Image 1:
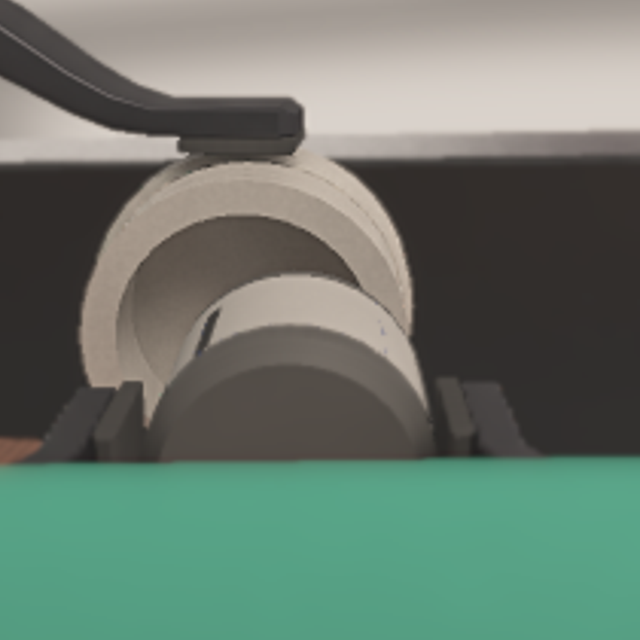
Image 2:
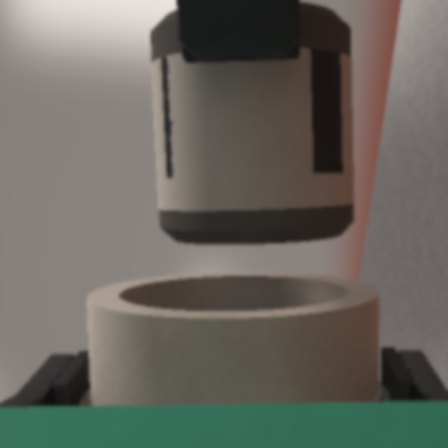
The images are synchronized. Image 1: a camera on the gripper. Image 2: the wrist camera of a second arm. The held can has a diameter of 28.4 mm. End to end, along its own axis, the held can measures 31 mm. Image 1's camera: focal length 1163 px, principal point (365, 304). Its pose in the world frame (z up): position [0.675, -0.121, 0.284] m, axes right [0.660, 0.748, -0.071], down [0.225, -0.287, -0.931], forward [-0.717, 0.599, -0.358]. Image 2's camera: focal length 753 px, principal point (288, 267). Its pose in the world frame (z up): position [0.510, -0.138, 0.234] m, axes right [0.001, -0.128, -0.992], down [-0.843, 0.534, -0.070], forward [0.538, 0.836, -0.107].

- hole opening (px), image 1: (245, 341)
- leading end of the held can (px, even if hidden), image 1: (297, 384)
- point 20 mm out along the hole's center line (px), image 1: (232, 398)
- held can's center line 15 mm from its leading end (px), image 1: (293, 428)
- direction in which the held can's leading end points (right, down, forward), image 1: [-0.03, -0.25, 0.97]
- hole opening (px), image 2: (235, 290)
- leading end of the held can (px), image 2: (258, 237)
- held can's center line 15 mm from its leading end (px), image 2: (254, 133)
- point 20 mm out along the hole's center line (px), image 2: (232, 145)
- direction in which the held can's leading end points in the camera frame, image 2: [0.03, 0.99, 0.12]
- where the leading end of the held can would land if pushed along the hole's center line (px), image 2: (258, 283)
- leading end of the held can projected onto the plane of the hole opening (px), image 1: (299, 365)
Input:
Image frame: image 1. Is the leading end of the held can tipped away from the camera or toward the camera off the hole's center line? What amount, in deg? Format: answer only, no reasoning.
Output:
1.3° away
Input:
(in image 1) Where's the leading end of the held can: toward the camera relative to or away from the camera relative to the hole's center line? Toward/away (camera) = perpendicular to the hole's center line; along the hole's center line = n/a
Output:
away
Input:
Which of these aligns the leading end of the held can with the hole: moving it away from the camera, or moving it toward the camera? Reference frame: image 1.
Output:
toward
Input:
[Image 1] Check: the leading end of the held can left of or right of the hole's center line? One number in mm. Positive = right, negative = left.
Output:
+7.0
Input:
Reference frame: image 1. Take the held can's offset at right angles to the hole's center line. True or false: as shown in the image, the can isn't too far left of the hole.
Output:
True
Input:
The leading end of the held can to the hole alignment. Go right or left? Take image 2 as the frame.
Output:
left
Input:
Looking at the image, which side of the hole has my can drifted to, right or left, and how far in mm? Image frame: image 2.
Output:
Right, 3.4 mm
